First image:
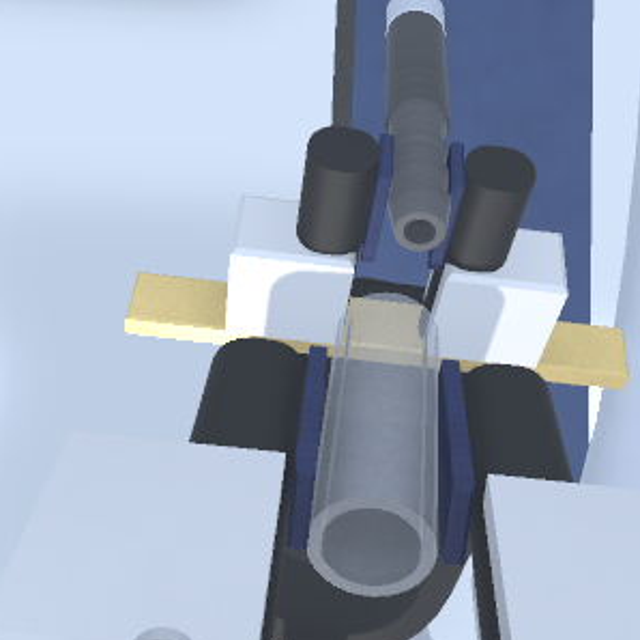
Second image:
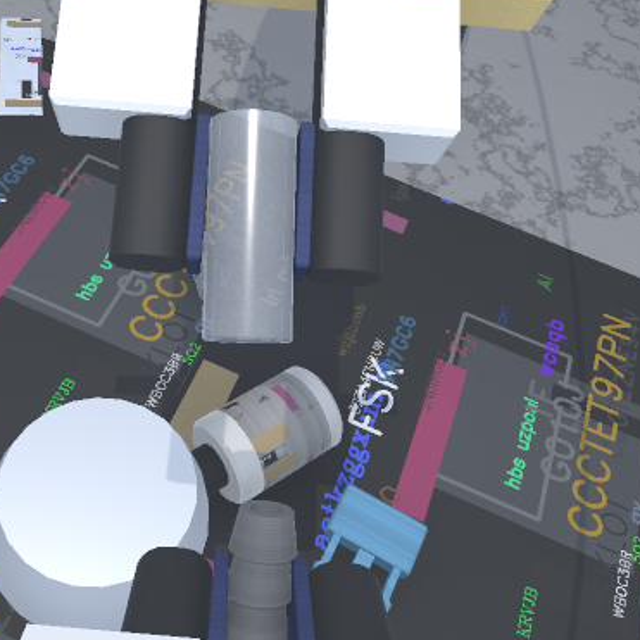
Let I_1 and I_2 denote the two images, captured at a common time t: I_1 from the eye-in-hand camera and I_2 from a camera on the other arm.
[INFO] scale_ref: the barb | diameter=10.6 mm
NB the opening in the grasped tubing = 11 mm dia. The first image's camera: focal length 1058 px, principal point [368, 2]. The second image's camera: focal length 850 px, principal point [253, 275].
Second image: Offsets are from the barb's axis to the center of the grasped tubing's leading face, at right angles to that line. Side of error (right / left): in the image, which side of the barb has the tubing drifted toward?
Left

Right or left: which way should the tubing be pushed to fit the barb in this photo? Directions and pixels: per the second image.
It should be pushed to the right.

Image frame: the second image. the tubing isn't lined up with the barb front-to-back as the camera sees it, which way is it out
back, away from the camera

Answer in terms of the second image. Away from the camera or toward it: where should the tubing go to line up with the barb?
Toward it

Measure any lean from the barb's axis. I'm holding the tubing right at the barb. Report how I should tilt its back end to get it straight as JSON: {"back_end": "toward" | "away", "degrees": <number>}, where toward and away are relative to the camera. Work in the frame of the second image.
{"back_end": "toward", "degrees": 9}

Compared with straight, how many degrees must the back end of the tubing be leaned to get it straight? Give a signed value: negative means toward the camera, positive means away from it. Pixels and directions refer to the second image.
-9°

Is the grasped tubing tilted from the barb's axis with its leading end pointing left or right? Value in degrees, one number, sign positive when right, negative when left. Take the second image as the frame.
+4
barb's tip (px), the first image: [419, 231]
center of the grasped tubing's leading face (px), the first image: [387, 334]
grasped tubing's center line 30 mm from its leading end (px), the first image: [374, 510]
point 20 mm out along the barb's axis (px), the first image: [421, 329]
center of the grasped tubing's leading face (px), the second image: [246, 341]
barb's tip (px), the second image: [266, 508]
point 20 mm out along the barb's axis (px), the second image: [279, 378]
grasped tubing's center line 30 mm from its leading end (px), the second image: [252, 153]
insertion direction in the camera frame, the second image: [-0.10, 0.99, 0.04]
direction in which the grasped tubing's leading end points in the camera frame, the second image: [-0.03, 0.99, -0.12]
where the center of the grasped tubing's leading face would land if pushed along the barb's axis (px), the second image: [231, 498]
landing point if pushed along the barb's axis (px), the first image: [389, 210]
